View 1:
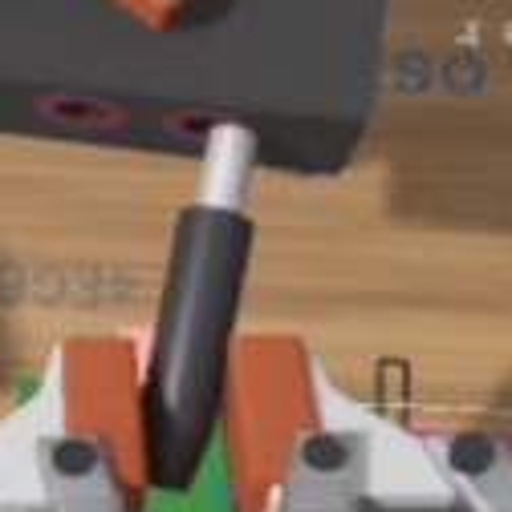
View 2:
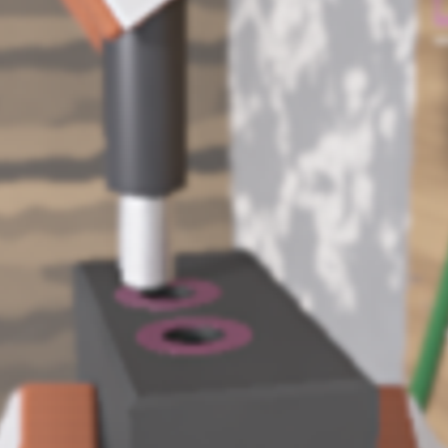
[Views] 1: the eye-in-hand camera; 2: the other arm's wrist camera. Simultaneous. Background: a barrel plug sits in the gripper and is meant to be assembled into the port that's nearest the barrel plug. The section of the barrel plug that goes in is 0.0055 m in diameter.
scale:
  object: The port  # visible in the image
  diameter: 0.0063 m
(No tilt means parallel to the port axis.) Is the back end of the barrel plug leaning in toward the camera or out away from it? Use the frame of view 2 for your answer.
toward
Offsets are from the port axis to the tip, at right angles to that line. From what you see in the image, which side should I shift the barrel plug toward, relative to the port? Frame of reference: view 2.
The right
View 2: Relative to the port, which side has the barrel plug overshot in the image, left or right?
Left
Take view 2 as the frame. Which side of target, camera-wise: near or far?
Far.
